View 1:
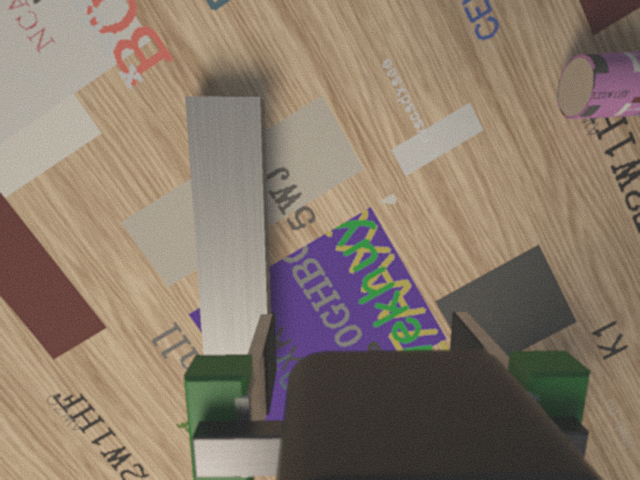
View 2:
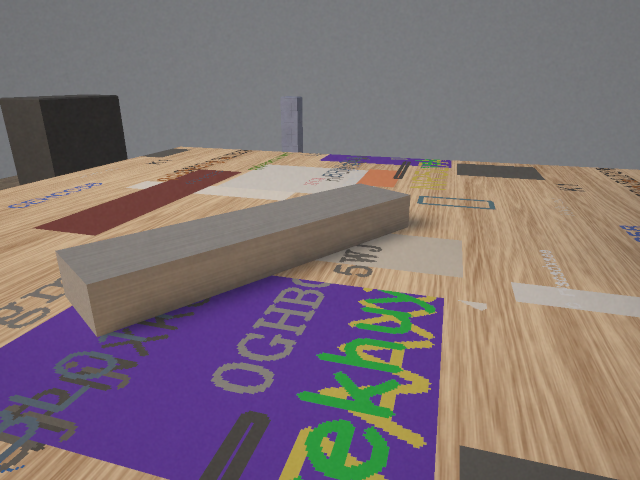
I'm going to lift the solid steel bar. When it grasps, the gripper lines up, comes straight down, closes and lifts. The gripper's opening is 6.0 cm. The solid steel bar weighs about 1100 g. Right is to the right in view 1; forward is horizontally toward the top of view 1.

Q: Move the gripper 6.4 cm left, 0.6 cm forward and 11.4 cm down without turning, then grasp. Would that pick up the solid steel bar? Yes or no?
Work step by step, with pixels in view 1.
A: Open fingertips: (190, 246) and (287, 245)
Their height above the table: 0.5 cm
Way in: clear.
The fingers overlap it by 1.5 cm from their tips.
Width at the pads: 3.9 cm
Once gripped, the pads press on it head-on.
Weight: about 1100 g
Center of mass: (234, 249), 0.2 cm horizontally from the middle of where it's gripped
The pads can hold that.
Answer: Yes
